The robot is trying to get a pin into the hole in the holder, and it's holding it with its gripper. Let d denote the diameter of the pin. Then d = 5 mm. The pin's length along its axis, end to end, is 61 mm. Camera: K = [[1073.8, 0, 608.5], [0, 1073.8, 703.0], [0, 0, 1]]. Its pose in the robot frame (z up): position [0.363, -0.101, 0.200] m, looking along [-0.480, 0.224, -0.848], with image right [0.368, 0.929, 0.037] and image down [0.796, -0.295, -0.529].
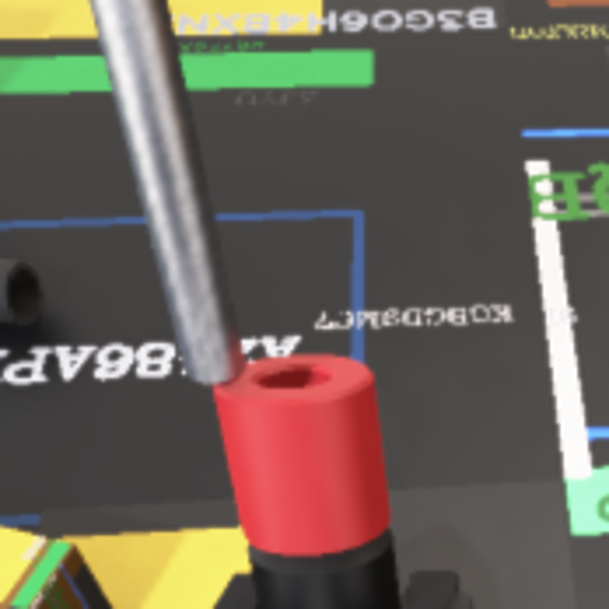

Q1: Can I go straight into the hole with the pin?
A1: No. Tilt the pin's back end 11° away from the viewer, pivoting on its tip. Move the pin 6.3 mm to the right and 1.3 mm away from the viewer. Then guide it straight in.
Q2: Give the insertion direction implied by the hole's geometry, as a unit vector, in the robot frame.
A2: [0.39, -0.12, -0.91]
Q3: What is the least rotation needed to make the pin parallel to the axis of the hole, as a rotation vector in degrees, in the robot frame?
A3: [-2, -11, 0]
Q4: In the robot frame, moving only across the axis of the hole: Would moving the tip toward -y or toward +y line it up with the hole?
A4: +y
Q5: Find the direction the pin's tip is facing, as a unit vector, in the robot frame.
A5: [0.21, -0.09, -0.97]
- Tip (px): (218, 378)
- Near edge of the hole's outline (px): (296, 387)
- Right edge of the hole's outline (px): (331, 372)
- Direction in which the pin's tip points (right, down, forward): [-0.04, 0.71, 0.70]
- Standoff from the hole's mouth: 0.8 mm
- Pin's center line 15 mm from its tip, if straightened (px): (179, 185)
